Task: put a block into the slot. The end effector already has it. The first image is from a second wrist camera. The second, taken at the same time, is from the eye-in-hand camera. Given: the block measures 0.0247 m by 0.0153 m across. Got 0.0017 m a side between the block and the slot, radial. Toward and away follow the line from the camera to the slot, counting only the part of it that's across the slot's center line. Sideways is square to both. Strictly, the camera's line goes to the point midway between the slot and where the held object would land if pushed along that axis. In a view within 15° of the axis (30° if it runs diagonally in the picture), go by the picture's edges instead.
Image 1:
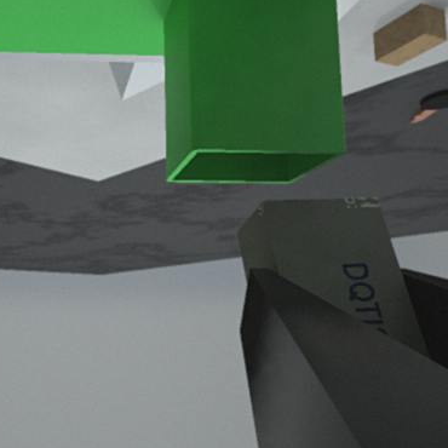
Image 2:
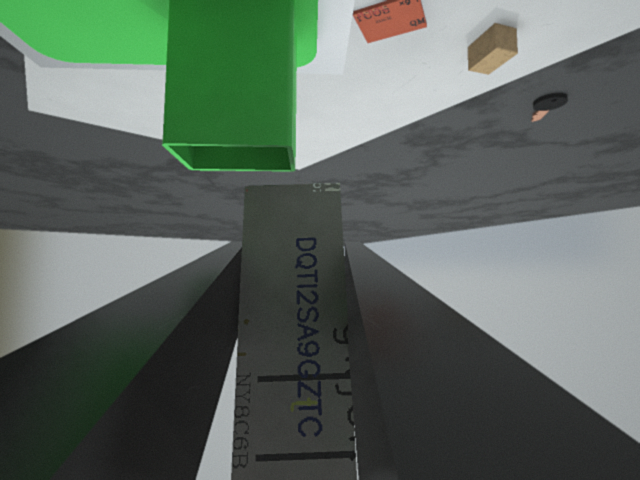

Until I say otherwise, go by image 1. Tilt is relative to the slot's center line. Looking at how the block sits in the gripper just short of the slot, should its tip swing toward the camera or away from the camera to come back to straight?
Its tip should swing 13° toward the camera.

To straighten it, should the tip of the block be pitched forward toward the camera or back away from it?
The tip should be pitched forward toward the camera.

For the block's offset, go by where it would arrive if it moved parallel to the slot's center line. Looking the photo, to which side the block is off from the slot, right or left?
Right

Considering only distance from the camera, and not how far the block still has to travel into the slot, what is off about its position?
It is too far from the camera

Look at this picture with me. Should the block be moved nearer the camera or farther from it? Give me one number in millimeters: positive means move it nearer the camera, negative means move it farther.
+12.8 mm

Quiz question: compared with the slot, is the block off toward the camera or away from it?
Away from it

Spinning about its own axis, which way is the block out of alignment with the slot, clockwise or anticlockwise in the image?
It's out anticlockwise.

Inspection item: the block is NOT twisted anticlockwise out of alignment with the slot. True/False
False

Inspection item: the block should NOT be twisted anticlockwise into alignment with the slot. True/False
True

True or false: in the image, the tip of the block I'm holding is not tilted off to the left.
False

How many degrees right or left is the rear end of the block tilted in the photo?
9° right.

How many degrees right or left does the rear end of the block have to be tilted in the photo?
9° left.
